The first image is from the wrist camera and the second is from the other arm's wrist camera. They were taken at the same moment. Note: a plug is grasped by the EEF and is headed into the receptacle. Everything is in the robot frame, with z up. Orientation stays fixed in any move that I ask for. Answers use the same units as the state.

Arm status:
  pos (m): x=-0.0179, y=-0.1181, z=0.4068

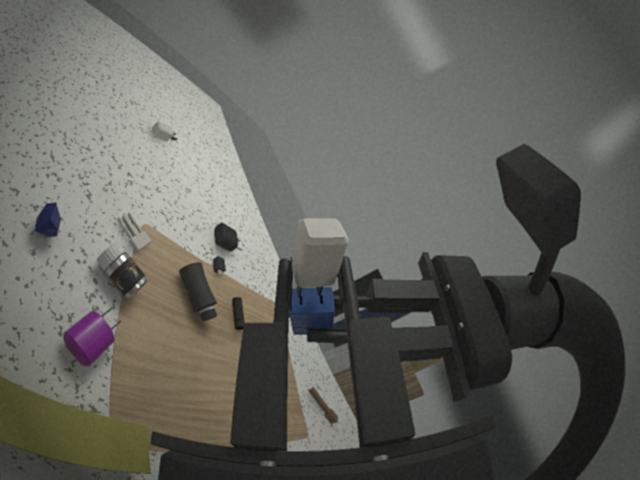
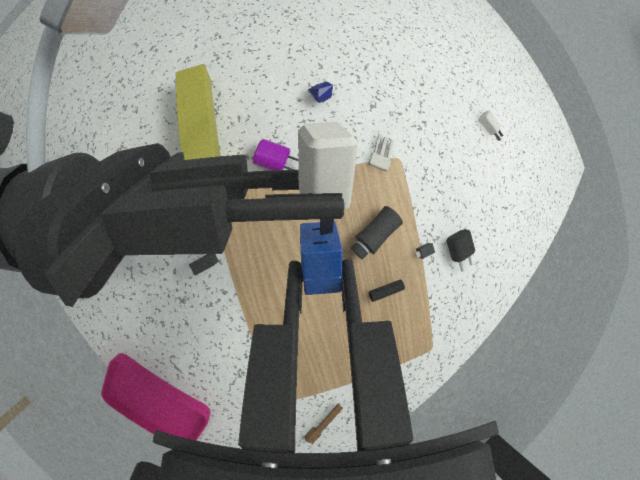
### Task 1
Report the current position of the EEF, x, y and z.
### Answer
x=-0.0179, y=-0.1181, z=0.4068

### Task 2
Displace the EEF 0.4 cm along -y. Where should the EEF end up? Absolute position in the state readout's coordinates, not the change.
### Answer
x=-0.0179, y=-0.1221, z=0.4068
